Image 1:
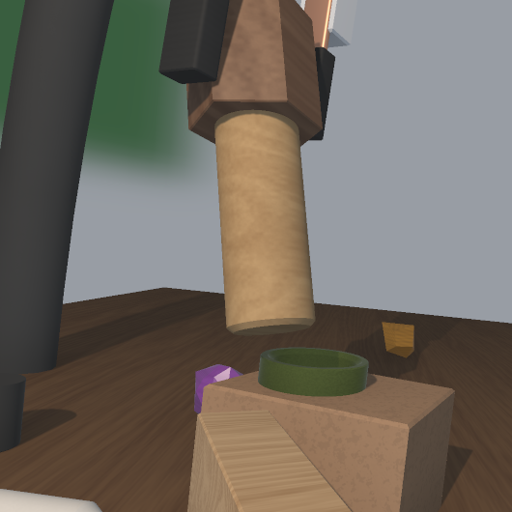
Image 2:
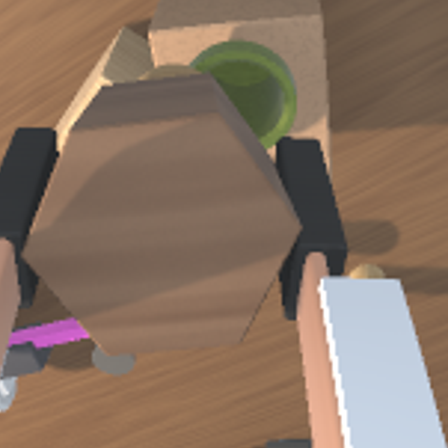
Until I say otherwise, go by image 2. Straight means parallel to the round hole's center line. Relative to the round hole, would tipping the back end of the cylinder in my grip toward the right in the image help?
No
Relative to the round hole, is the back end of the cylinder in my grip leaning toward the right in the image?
Yes
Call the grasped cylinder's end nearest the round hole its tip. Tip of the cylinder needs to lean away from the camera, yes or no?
No
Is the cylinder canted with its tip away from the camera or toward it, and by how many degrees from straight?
Tip away from the camera, 18°
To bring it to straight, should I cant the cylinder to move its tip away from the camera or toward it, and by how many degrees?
Tip toward the camera, 18°
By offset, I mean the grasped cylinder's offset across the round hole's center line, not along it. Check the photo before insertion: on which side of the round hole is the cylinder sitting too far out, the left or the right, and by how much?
The left, 22.2 mm
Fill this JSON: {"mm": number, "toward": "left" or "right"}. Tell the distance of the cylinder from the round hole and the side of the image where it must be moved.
{"mm": 22.2, "toward": "right"}
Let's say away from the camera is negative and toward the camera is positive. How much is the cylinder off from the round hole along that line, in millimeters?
+1.9 mm
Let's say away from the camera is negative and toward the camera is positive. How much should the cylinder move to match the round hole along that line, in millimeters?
-1.9 mm
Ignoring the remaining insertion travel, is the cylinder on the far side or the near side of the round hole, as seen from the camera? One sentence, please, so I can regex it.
It is on the near side.
